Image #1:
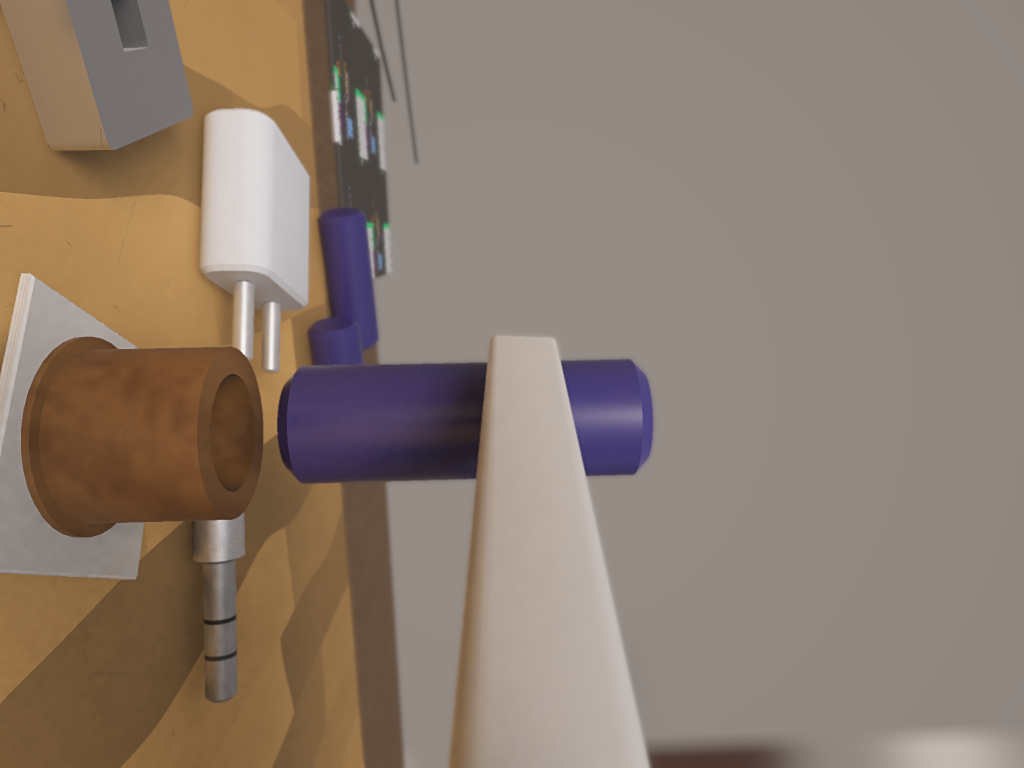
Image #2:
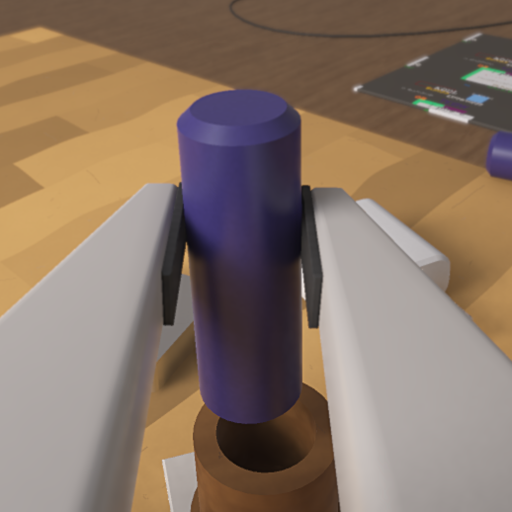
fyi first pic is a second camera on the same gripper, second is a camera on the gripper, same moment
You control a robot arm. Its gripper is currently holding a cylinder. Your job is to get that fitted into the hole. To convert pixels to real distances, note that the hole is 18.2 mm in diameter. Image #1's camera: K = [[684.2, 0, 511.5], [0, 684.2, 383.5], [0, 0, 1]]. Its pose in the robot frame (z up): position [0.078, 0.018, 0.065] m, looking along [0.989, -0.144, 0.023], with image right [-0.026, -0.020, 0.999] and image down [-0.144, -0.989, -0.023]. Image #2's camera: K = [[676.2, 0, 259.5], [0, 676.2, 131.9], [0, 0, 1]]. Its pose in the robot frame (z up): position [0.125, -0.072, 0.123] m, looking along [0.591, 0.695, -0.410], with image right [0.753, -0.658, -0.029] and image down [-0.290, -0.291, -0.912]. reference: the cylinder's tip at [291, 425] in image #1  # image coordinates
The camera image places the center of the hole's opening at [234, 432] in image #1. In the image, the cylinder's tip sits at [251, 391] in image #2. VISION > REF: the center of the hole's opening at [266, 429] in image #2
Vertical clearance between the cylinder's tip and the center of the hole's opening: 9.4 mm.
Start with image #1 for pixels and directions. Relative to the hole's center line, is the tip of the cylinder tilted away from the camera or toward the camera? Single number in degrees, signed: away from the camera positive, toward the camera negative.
0.0

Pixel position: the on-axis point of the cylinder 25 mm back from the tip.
[456, 420]

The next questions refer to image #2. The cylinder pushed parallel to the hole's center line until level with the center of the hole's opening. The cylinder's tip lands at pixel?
[253, 430]

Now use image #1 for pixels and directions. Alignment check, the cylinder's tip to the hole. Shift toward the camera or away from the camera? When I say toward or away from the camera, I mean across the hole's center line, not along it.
away

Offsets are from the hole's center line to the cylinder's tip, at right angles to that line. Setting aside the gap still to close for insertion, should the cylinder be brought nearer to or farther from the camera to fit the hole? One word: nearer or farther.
farther

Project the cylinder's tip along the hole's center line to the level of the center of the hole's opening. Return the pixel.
[228, 426]

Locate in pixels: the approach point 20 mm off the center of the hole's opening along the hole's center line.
[364, 429]

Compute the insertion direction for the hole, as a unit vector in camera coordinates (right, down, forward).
[-1.00, 0.02, -0.02]

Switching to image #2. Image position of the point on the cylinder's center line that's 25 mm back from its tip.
[245, 272]

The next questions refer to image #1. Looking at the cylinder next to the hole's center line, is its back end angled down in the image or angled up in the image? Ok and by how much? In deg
0.0°

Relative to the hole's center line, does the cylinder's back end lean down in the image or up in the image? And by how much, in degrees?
0.0°

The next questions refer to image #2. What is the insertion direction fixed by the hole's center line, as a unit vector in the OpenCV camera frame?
[0.03, 0.91, 0.41]

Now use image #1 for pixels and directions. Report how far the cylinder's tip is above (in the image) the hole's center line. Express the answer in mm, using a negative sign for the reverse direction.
0.9

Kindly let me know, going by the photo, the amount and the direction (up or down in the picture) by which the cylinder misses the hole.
Up, 0.9 mm

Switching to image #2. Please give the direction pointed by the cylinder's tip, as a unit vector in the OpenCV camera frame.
[0.03, 0.91, 0.41]

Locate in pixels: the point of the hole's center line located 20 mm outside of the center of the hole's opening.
[263, 342]
